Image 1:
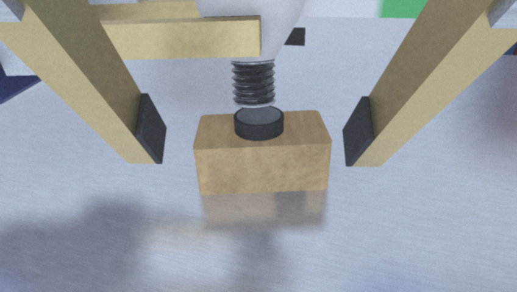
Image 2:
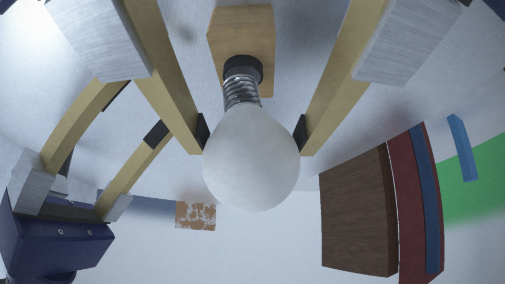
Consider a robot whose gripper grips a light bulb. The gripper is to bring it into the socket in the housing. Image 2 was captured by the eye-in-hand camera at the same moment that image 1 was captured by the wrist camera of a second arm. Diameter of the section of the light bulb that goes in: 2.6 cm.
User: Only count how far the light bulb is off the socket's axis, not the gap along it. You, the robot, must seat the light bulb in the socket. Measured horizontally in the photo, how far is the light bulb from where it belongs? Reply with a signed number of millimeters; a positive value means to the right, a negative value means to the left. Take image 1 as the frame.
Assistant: -2.2 mm

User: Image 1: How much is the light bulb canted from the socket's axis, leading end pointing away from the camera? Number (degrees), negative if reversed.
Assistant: -9

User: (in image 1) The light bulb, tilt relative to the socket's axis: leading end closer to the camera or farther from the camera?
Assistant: Closer
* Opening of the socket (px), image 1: (258, 114)
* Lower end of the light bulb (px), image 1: (254, 103)
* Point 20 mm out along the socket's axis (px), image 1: (257, 83)
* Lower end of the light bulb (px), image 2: (239, 84)
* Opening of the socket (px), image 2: (242, 77)
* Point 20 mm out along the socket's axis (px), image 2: (241, 99)
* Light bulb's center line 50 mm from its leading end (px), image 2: (248, 148)
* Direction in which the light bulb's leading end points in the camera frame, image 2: [-0.14, -0.91, 0.38]
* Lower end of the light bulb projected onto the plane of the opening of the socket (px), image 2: (240, 75)
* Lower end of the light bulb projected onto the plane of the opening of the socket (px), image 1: (255, 116)
